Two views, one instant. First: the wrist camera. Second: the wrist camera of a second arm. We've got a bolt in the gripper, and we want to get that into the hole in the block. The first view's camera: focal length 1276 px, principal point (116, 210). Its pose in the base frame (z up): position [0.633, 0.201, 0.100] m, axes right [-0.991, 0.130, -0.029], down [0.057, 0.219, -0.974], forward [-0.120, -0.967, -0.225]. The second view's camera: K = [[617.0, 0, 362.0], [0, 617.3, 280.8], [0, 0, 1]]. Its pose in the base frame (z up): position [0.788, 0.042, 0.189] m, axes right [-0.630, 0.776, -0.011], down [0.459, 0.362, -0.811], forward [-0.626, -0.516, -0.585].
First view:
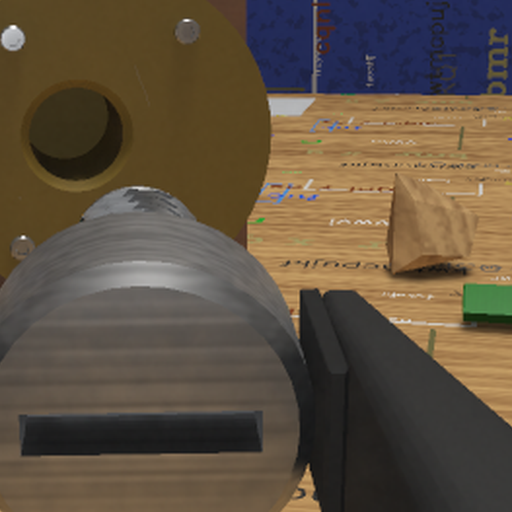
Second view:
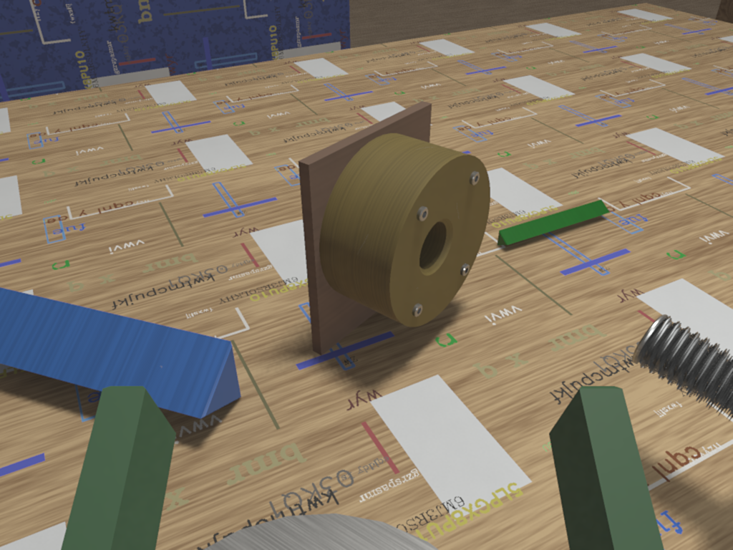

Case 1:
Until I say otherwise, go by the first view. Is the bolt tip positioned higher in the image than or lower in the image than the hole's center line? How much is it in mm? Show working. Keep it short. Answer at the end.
Leading end at (137, 245), hole at (77, 136)
Gap along the axis ≈ 84.3 mm
Pushed straight in, it lands at (80, 149)
Its miss has a component of 13.0 px toward the bottom of the picture
Scale that way ≈ 4.6 px/mm
Offset = 13.0 / 4.6 = 2.8 mm
Answer: lower, 2.8 mm
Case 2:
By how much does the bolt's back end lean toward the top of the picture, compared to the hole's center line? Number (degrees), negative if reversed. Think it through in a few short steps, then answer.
Leading end at (137, 245)
50 mm back along its center line: (140, 395)
If it were straight, that would be at (201, 354)
The difference has a component of 40.4 px toward the bottom of the picture
At about 8.34 px/mm, that's 40.4 / 8.34 = 4.8 mm
Its back end leans asin(4.8 / 50) = 6° that way, so its leading end points toward the top of the picture
Answer: -6
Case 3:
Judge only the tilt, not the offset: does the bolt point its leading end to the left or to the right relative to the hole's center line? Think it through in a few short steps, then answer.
Leading end at (137, 245)
50 mm back along its center line: (140, 395)
If it were straight, that would be at (201, 354)
The difference has a component of 60.0 px to the left
At about 8.7 px/mm, that's 60.0 / 8.7 = 6.9 mm
Its back end leans asin(6.9 / 50) = 8° that way, so its leading end points to the right
Answer: right
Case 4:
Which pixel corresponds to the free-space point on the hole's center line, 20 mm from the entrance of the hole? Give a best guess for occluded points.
(87, 152)
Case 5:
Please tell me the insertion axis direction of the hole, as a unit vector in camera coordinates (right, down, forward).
[-0.13, -0.22, 0.97]
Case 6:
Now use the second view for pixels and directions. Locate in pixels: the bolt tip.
(648, 337)
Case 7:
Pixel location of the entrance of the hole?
(436, 247)
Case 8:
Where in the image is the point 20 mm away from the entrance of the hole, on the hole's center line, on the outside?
(480, 264)
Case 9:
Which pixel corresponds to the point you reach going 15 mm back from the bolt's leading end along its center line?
(691, 363)
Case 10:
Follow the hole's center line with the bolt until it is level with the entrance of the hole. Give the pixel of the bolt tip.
(437, 252)
